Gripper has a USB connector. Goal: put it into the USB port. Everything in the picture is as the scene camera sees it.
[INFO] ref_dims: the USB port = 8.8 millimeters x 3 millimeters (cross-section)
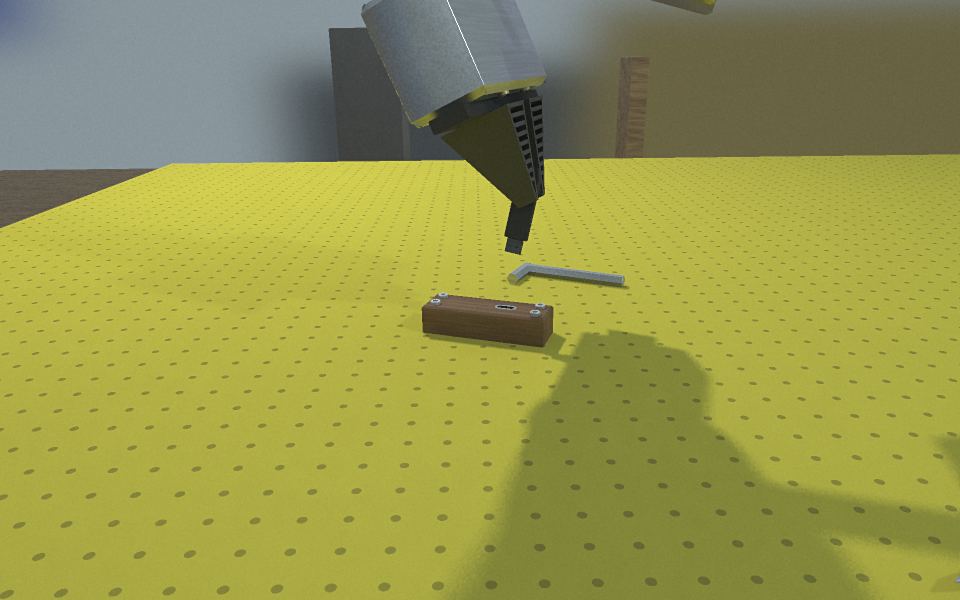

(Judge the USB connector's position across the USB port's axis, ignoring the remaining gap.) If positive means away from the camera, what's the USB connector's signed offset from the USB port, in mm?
+3.2 mm

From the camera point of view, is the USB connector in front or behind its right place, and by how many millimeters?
Behind, 3.2 mm

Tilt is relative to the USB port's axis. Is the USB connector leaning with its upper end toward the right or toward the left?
Its upper end is leaning toward the right.

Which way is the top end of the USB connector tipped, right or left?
It's tipped right.

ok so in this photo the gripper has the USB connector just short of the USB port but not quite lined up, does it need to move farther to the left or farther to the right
farther to the left

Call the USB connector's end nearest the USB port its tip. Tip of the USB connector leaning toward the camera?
Yes

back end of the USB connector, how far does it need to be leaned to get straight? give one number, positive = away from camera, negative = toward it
-11.9°
